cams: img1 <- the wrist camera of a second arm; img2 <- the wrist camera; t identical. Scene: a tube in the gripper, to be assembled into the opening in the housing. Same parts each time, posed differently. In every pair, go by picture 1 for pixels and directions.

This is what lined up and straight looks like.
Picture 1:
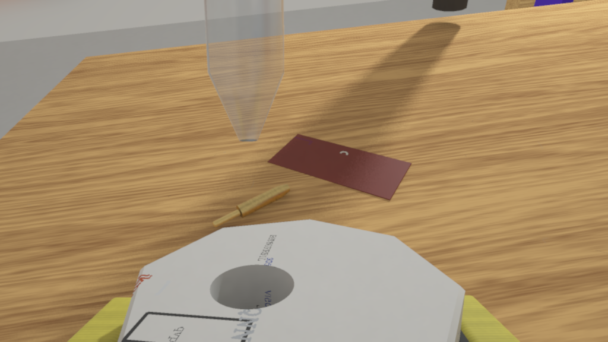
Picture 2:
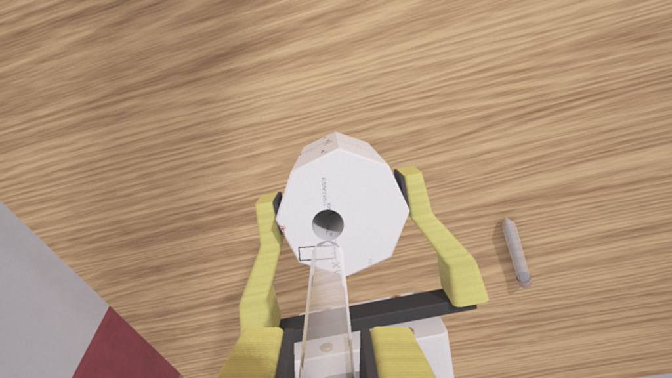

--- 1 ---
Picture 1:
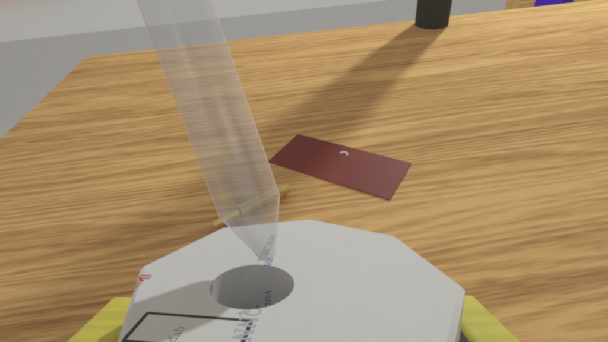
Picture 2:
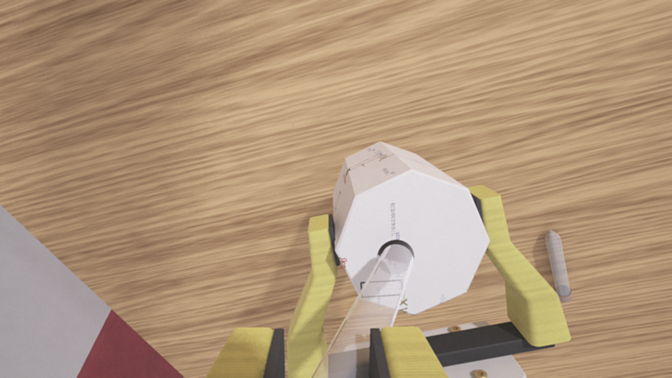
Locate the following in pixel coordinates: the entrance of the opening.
(252, 284)

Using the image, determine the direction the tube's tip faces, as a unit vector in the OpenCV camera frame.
[0.31, 0.94, 0.14]

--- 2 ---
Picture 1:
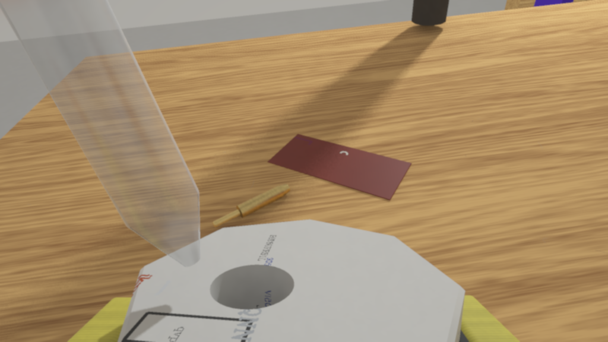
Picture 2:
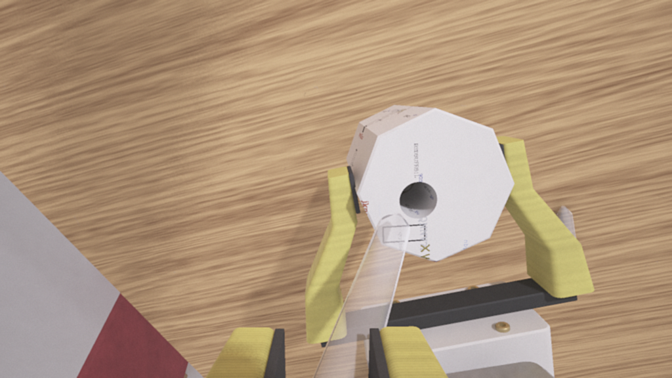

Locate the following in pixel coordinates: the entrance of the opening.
(252, 284)

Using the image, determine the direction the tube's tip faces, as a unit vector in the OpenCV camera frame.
[0.32, 0.89, 0.33]

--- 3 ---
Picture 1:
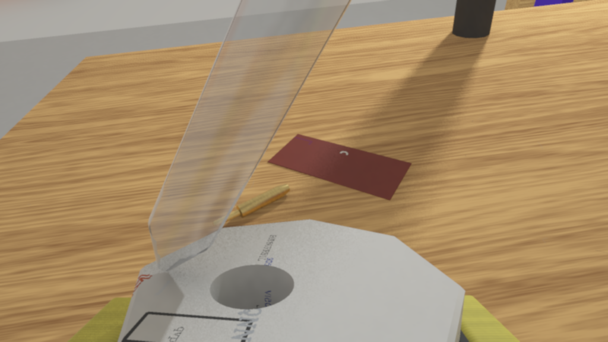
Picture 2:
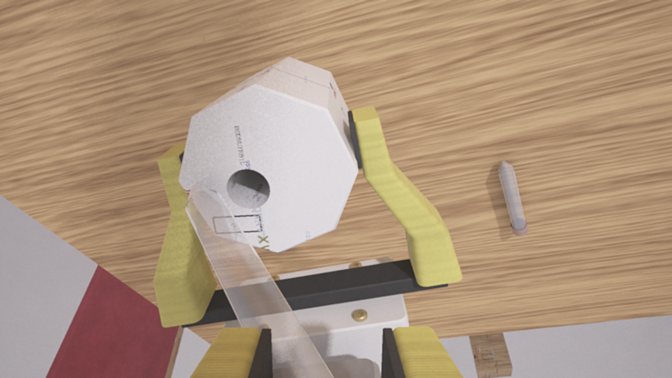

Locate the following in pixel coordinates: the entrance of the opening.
(252, 284)

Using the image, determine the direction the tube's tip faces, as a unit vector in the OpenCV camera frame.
[-0.49, 0.74, 0.47]

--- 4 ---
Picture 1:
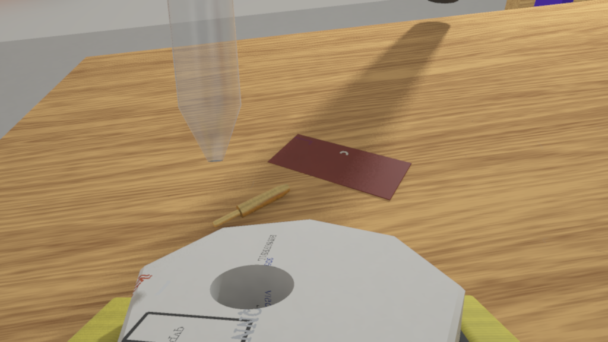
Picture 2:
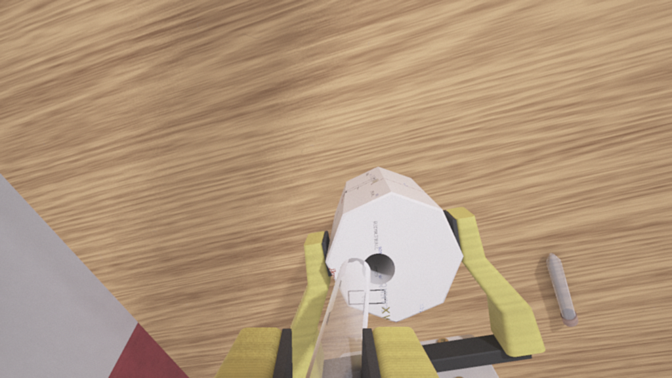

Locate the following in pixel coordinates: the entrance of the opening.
(252, 284)

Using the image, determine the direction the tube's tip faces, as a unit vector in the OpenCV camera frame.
[0.05, 0.99, 0.16]
